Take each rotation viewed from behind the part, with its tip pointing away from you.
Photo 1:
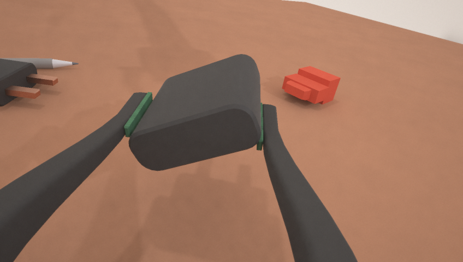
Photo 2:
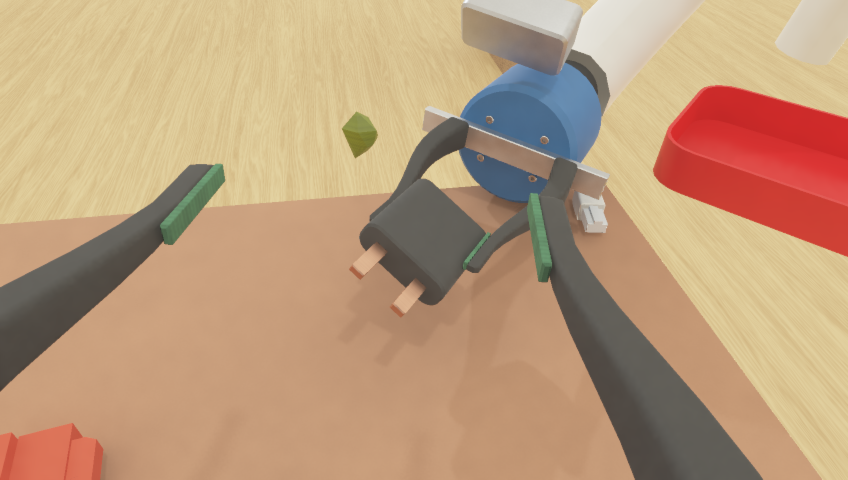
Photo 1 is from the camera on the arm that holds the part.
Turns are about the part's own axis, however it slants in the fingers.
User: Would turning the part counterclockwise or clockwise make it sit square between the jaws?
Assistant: clockwise
